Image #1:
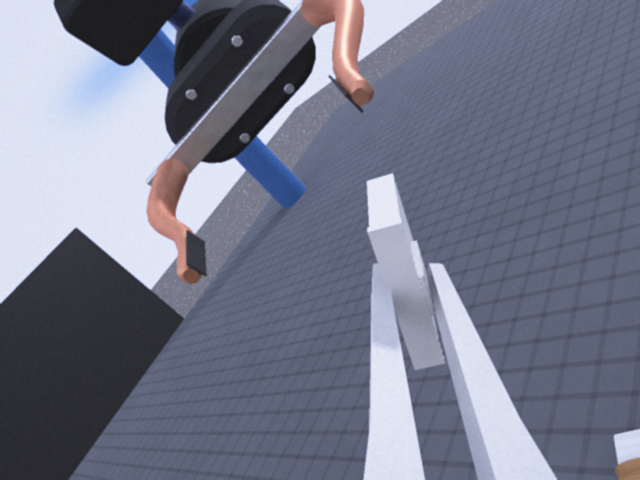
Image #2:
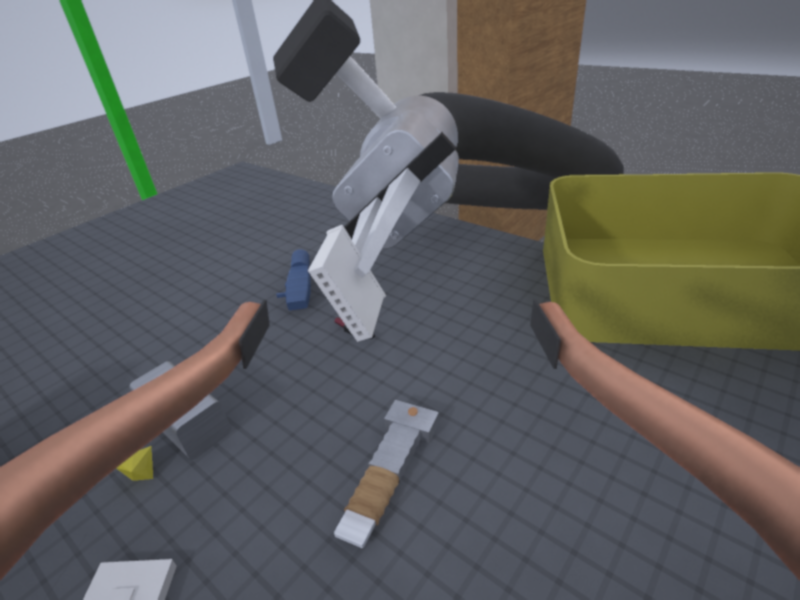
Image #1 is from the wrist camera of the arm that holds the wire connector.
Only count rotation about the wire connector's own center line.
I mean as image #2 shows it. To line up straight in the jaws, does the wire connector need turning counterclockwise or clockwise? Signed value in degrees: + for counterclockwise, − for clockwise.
19
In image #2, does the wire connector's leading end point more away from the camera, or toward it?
Toward
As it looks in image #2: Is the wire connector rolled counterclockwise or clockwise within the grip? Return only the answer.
Clockwise
